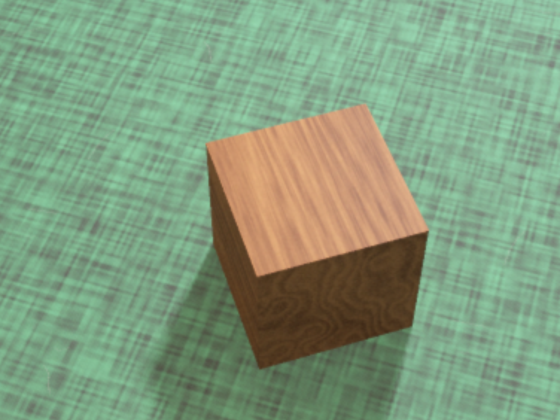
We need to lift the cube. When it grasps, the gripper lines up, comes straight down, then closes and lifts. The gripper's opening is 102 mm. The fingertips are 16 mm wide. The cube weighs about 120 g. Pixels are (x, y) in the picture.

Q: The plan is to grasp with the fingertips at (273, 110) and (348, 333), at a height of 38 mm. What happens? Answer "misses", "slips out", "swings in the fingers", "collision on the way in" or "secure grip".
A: secure grip
